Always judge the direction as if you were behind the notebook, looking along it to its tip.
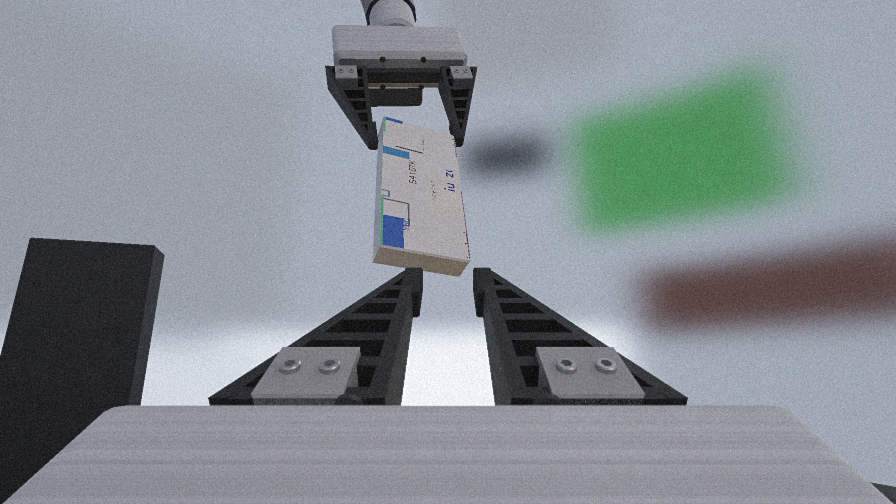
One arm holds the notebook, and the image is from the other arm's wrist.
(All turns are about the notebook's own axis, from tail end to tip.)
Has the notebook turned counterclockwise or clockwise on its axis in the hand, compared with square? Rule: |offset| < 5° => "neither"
Counterclockwise
